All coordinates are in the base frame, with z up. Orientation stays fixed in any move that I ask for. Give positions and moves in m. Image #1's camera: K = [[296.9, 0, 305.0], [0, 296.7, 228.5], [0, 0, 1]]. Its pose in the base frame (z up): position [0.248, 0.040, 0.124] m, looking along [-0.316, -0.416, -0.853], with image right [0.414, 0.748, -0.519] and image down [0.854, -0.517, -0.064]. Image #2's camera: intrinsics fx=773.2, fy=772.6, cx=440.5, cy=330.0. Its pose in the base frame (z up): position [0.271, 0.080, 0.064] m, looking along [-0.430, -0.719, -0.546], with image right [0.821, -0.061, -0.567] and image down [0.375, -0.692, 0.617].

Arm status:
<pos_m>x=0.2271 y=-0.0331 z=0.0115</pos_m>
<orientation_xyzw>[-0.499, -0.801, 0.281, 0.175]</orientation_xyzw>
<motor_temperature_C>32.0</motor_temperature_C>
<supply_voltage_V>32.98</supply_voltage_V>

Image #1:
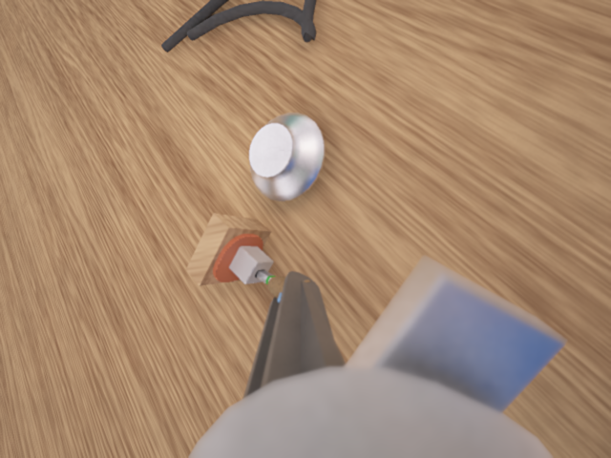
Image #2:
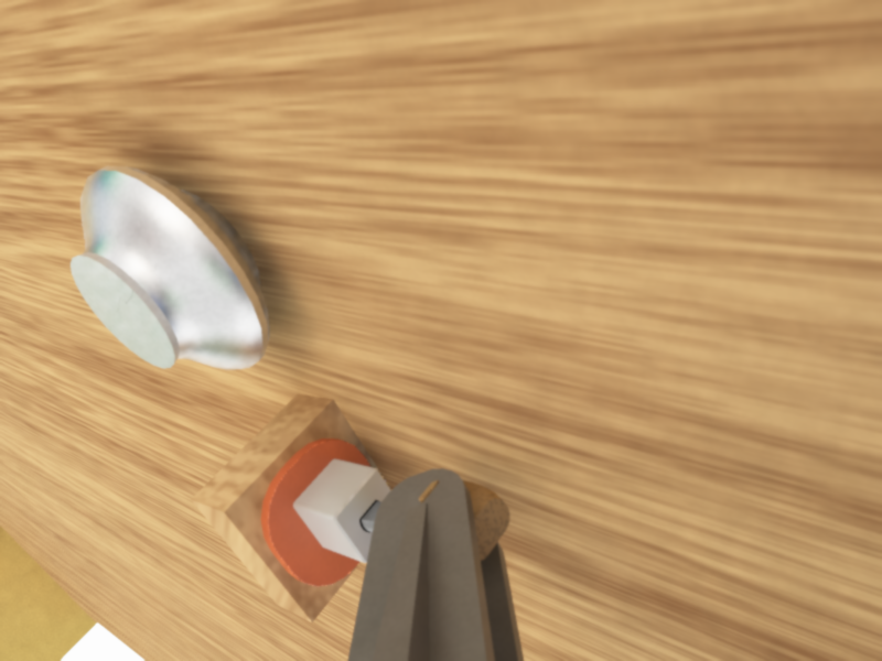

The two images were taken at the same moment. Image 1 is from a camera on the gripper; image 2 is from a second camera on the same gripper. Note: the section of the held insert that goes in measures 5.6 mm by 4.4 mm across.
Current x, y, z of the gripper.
x=0.2271 y=-0.0331 z=0.0115

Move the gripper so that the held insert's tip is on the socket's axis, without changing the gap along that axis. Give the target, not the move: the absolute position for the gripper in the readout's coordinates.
x=0.2271 y=-0.0331 z=0.0115
